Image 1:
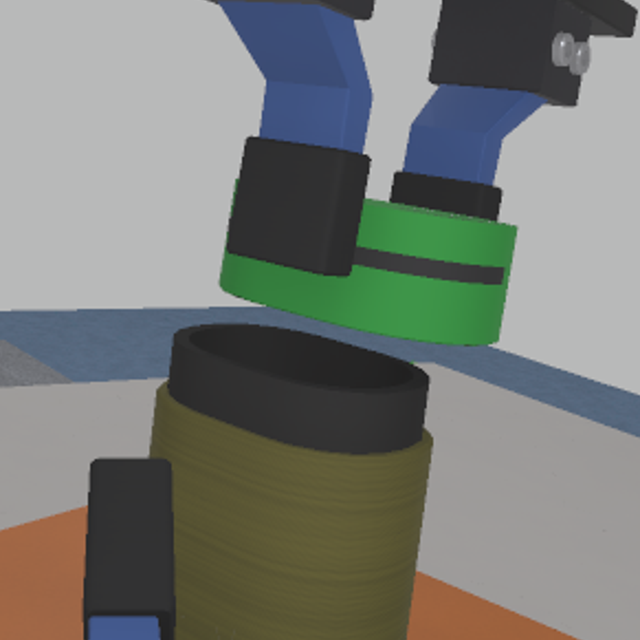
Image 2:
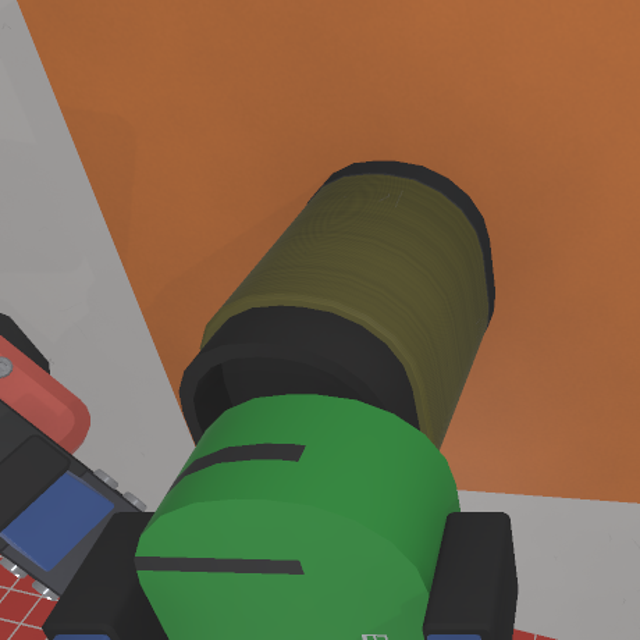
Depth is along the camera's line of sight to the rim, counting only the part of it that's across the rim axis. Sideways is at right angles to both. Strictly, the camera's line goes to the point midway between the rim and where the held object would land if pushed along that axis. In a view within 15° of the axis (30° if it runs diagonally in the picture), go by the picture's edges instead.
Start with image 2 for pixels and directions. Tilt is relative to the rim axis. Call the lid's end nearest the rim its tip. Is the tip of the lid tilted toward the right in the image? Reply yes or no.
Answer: no
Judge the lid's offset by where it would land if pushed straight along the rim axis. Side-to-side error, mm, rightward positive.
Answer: 9.3 mm
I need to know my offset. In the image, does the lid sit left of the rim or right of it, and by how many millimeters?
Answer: Right of it, 9.3 mm
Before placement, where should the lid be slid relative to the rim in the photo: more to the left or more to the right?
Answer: It should be slid more to the left.
